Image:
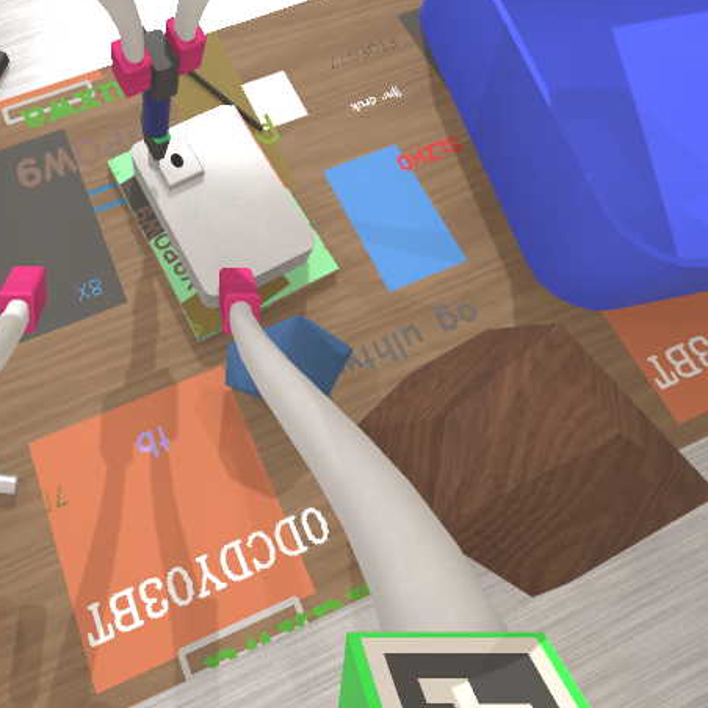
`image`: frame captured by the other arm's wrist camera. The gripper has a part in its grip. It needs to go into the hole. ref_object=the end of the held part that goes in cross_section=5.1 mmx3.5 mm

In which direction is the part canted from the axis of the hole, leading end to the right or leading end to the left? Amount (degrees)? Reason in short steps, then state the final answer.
Leading end at (153, 164)
50 mm back along its center line: (157, 71)
If it were straight, that would be at (144, 73)
The difference has a component of 13.6 px to the right
At about 3.91 px/mm, that's 13.6 / 3.91 = 3.5 mm
Its rear end leans asin(3.5 / 50) = 4° that way, so its leading end points to the left
Answer: 4° left

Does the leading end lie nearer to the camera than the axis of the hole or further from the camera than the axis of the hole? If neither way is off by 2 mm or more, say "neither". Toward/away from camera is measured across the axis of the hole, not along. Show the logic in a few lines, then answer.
Leading end at (153, 164), hole at (177, 160)
Gap along the axis ≈ 3.9 mm
Pushed straight in, it lands at (154, 170)
Its miss has a component of 8.1 px nearer to the camera
Scale that way ≈ 2.66 px/mm
Offset = 8.1 / 2.66 = 3.0 mm
Answer: Nearer

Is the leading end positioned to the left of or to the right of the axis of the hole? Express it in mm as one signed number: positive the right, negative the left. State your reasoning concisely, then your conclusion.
Leading end at (153, 164), hole at (177, 160)
Gap along the axis ≈ 3.9 mm
Pushed straight in, it lands at (154, 170)
Its miss has a component of 23.4 px to the left
Scale that way ≈ 3.01 px/mm
Offset = 23.4 / 3.01 = 7.8 mm
Answer: -7.8

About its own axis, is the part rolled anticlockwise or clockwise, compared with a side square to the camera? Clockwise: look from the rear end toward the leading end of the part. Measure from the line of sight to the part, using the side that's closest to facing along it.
Anticlockwise

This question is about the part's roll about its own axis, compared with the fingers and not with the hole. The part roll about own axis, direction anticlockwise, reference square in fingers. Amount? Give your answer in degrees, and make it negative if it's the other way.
0

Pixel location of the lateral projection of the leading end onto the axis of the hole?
(176, 154)
